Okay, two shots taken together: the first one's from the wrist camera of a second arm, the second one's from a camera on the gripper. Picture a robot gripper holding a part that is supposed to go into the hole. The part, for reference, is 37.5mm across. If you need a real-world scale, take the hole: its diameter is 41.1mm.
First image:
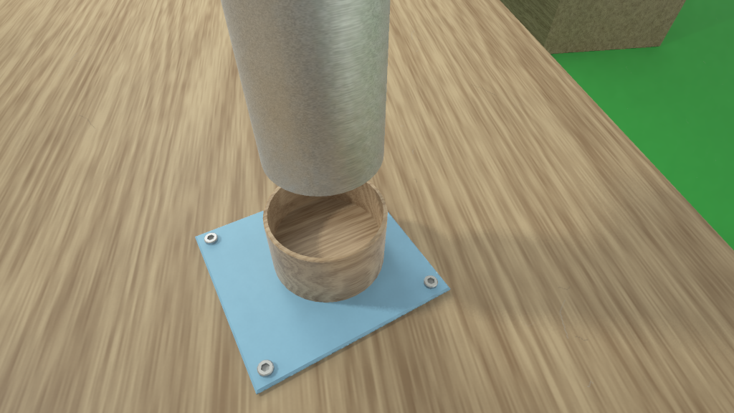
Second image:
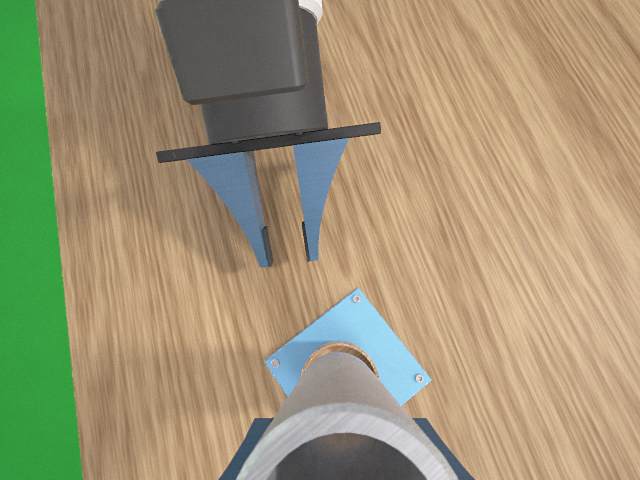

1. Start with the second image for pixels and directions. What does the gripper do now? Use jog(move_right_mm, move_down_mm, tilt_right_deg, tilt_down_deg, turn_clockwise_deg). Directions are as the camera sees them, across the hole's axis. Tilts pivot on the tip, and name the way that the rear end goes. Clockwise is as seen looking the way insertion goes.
jog(0.4, 0.2, -1, 0, 0)
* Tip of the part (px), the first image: (322, 152)
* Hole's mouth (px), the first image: (325, 210)
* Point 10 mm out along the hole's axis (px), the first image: (324, 190)
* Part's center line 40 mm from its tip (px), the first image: (309, 21)
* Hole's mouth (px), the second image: (339, 384)
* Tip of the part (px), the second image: (338, 393)
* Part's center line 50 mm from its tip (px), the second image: (340, 424)
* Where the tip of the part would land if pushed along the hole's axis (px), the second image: (338, 384)
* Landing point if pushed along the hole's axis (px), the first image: (326, 210)
